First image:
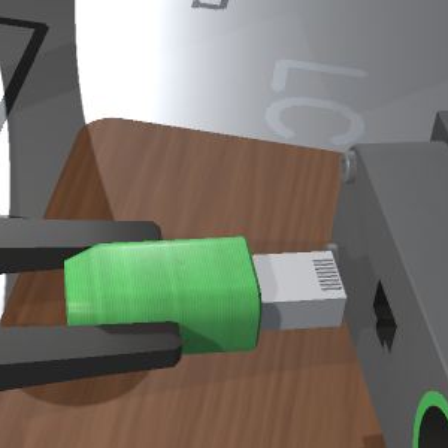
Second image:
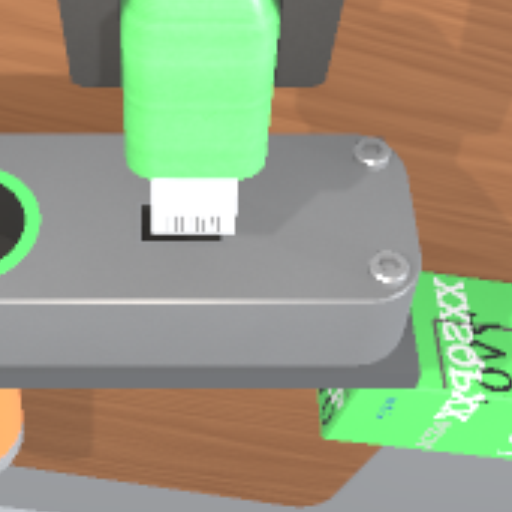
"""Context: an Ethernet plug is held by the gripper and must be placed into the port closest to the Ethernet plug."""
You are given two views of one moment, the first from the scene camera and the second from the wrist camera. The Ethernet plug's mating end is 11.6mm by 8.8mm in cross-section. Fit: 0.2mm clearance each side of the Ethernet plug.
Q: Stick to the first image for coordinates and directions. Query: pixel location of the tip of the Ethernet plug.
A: [337, 288]

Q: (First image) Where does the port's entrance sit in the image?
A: [384, 316]

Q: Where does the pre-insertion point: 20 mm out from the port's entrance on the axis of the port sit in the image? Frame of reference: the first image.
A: [272, 322]

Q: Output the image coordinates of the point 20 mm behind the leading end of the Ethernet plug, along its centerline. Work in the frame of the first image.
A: [221, 294]

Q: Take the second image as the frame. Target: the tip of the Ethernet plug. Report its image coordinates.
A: [192, 215]

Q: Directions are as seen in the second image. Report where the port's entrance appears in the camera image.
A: [181, 223]

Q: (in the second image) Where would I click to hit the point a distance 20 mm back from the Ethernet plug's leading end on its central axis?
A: [195, 117]

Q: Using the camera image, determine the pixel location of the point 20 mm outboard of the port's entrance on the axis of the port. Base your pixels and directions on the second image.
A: [183, 132]

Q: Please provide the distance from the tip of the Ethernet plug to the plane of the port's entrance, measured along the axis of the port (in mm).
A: 9.1

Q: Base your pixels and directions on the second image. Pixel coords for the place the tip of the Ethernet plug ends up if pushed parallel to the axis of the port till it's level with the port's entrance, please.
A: [191, 254]

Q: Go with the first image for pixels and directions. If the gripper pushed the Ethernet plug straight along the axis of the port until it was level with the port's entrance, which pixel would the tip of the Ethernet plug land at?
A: [388, 285]

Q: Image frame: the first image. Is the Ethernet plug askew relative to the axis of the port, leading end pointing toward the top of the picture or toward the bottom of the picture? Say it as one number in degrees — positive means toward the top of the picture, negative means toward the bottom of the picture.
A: 0

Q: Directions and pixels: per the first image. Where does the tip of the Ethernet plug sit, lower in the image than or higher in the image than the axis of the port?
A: higher

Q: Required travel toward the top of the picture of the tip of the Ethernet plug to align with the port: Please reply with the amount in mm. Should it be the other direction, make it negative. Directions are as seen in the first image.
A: -5.3

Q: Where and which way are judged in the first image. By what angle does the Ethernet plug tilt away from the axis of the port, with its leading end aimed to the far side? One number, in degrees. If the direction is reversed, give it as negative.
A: 0

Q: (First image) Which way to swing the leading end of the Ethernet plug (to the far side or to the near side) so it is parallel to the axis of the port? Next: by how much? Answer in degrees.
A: 0°

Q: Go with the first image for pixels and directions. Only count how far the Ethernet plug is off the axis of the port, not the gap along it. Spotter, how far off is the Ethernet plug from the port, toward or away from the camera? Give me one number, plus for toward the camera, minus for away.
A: +3.2 mm

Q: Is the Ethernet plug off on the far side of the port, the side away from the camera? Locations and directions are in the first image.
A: No

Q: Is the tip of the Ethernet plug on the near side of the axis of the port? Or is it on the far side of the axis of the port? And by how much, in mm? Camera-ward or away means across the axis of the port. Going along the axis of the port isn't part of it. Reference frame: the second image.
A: 6.0 mm to the near side
